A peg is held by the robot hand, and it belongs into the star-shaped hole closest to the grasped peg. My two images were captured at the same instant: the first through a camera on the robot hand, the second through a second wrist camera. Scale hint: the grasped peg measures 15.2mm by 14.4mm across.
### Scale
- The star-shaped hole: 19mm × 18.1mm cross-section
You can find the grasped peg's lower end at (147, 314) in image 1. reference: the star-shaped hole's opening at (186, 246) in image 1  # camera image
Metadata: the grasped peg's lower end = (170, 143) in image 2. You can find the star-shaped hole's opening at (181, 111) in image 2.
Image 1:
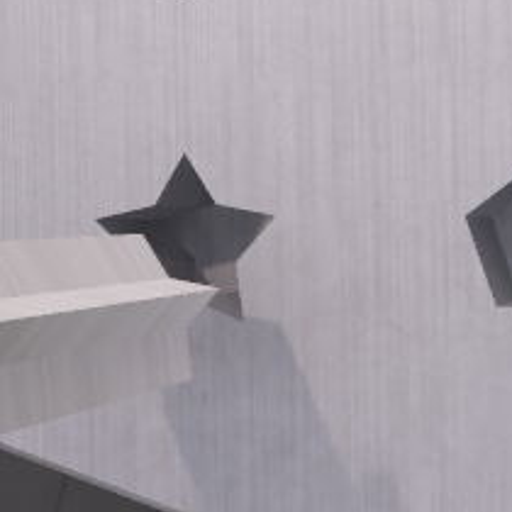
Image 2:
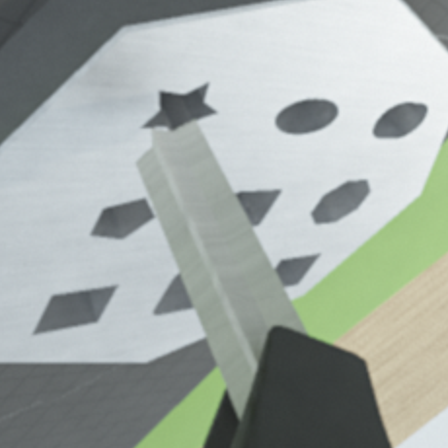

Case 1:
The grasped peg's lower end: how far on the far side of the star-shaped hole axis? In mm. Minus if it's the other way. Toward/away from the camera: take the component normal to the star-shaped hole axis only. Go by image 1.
+0.8
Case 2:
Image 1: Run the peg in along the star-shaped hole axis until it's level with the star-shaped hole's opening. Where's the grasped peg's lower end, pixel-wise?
(185, 308)
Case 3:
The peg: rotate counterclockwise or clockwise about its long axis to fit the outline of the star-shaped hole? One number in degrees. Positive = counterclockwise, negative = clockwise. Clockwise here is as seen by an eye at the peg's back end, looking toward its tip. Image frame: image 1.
0
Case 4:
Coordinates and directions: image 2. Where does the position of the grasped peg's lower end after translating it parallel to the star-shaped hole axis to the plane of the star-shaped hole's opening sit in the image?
(155, 109)
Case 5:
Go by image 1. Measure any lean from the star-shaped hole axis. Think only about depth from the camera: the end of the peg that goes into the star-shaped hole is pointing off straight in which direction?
Toward the camera
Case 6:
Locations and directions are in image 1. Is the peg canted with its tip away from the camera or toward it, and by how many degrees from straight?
Tip toward the camera, 3°
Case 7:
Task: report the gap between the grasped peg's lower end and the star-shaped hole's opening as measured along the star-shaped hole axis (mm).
10.7 mm
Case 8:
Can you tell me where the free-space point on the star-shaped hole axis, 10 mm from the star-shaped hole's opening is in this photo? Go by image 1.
(151, 248)
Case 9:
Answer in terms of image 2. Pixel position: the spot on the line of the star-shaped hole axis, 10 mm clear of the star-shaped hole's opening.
(196, 142)
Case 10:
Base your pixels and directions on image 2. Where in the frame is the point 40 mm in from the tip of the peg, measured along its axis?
(245, 302)
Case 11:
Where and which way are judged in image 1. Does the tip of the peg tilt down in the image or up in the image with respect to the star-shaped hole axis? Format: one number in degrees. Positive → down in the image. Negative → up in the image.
-1
